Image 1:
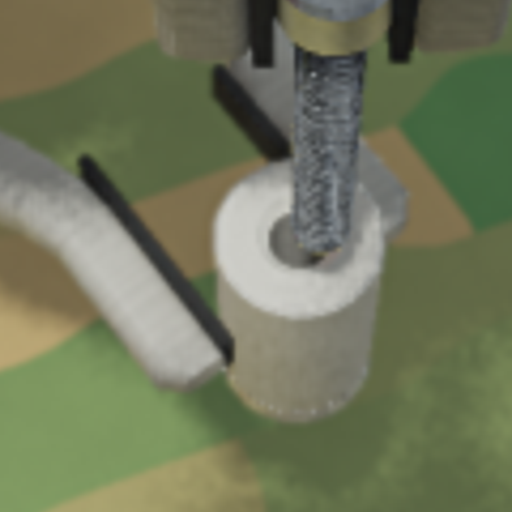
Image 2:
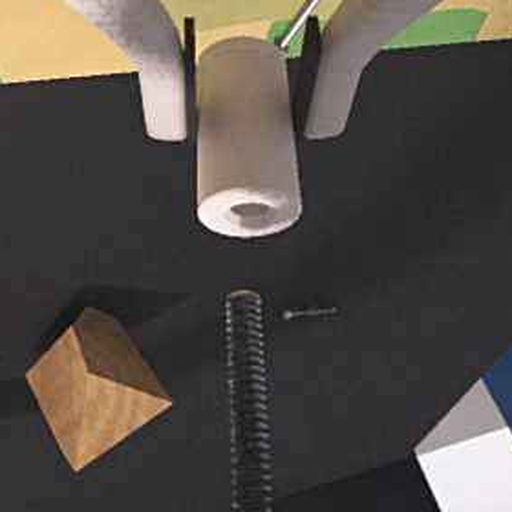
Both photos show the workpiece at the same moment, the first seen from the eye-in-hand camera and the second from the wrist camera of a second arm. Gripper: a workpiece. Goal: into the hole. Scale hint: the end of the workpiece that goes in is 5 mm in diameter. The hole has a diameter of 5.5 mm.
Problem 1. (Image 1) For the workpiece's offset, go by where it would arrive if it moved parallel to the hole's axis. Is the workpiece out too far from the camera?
No

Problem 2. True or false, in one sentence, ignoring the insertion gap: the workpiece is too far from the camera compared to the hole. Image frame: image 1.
False, it is not too far from the camera.
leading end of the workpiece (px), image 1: (320, 226)
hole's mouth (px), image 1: (299, 234)
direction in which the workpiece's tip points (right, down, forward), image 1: [0.01, 0.58, 0.82]
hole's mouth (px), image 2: (249, 215)
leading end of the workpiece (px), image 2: (243, 296)
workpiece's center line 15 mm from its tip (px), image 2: (248, 412)
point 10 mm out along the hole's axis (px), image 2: (253, 281)
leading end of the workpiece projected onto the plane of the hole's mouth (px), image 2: (239, 228)
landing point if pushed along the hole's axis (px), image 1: (317, 278)

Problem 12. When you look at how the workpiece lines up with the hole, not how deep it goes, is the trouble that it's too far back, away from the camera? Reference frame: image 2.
Yes

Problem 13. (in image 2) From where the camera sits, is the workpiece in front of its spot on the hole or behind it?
behind
